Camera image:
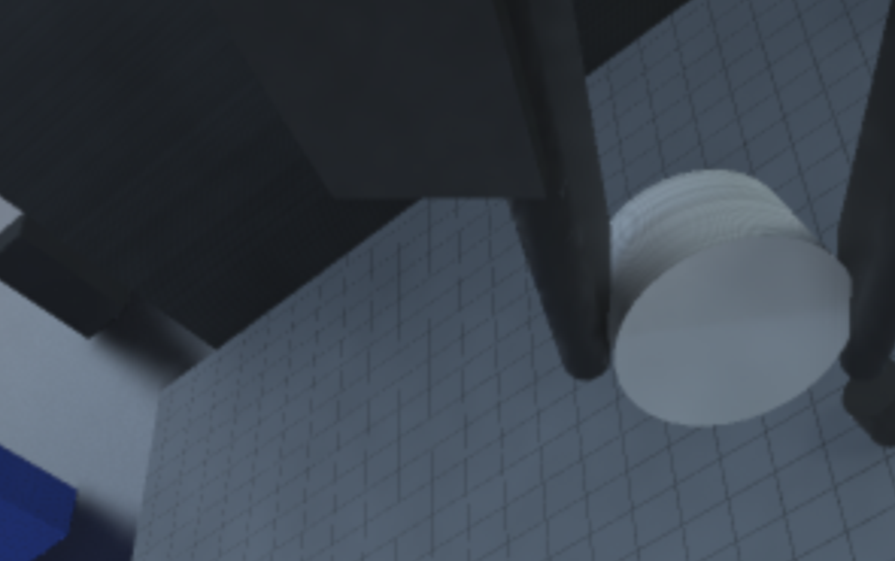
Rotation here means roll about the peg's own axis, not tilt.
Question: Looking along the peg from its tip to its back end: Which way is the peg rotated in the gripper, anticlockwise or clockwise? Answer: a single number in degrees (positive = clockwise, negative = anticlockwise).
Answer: +22
